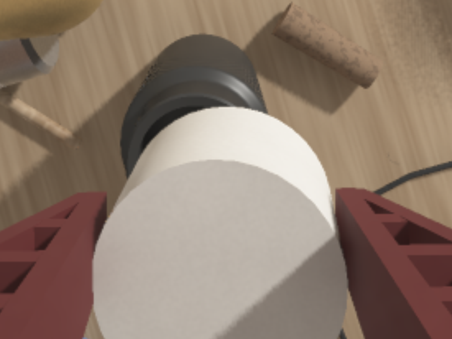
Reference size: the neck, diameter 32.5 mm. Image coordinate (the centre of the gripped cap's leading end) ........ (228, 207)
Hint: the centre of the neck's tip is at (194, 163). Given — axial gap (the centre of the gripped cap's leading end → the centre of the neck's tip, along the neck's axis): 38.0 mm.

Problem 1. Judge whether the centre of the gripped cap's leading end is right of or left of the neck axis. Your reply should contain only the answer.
right
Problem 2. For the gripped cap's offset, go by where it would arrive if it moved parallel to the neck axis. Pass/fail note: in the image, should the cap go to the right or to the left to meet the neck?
To the left
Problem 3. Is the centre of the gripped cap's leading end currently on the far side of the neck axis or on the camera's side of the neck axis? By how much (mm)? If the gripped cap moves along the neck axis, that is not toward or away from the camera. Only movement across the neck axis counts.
camera's side, 2.6 mm
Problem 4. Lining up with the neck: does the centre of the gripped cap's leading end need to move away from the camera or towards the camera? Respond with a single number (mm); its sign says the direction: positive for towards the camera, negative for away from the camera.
-2.6
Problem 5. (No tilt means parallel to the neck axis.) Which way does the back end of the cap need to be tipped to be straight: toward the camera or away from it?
The back end needs to be tipped toward the camera.
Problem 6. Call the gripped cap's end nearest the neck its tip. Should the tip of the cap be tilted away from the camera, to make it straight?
Yes
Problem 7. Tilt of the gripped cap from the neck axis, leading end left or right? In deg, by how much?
right, 4 degrees
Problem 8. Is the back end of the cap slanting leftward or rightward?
It slants leftward.
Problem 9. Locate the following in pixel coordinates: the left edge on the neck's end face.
(127, 160)
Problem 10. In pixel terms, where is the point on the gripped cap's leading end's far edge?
(225, 306)
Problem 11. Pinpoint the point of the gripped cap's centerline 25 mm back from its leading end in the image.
(220, 271)
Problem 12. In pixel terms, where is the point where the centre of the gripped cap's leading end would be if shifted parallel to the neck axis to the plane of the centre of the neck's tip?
(226, 153)
